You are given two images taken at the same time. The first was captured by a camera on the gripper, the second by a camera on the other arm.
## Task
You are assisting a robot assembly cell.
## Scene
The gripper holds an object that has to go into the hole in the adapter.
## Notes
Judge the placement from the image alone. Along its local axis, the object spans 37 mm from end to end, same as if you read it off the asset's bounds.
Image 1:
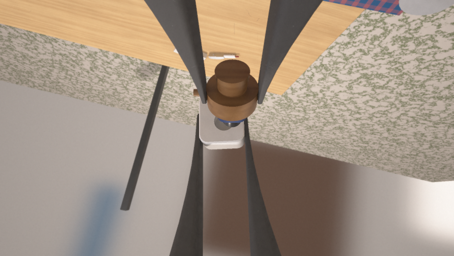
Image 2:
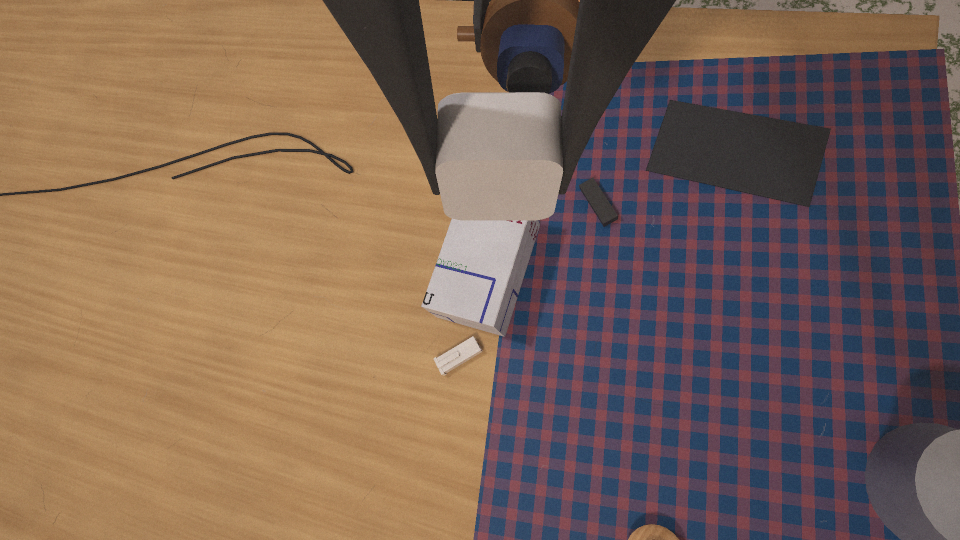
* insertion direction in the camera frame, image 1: [0.08, 0.30, 0.95]
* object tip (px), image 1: [231, 120]
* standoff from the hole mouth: 8.6 mm
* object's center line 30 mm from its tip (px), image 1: [232, 81]
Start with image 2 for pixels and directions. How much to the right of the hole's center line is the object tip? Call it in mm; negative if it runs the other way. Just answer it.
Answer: 5.4
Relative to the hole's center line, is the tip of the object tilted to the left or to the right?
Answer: left
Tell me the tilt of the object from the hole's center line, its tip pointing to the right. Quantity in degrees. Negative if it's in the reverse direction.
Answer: -4
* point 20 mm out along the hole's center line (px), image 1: [220, 109]
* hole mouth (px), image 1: [224, 120]
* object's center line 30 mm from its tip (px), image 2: [534, 19]
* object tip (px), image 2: [528, 85]
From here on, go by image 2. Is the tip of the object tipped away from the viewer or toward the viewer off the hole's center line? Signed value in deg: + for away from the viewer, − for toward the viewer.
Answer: -20
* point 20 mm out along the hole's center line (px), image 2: [506, 53]
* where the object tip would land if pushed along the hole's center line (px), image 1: [232, 124]
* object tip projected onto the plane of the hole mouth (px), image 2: [529, 117]
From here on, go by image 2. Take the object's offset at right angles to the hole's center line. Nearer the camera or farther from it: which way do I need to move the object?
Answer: Farther from it.
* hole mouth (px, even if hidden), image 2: [506, 123]
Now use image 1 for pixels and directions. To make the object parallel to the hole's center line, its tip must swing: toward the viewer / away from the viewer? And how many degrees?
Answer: away, 19°
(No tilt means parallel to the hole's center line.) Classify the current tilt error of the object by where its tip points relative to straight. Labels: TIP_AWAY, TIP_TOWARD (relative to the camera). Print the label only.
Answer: TIP_TOWARD
